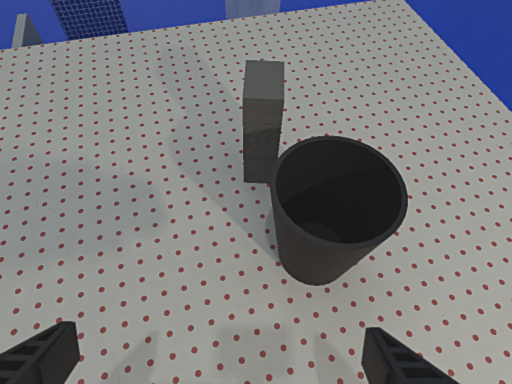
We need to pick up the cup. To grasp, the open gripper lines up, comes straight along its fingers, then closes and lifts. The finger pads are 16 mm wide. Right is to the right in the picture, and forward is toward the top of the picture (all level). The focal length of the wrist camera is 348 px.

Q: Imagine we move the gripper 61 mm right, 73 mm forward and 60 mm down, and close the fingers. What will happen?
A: It's held firmly, and lifts cleanly.

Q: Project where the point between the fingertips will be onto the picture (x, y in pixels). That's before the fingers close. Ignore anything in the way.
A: (331, 237)

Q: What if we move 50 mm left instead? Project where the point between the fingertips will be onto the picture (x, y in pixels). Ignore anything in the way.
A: (81, 342)

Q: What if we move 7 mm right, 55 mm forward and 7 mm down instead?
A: (243, 218)
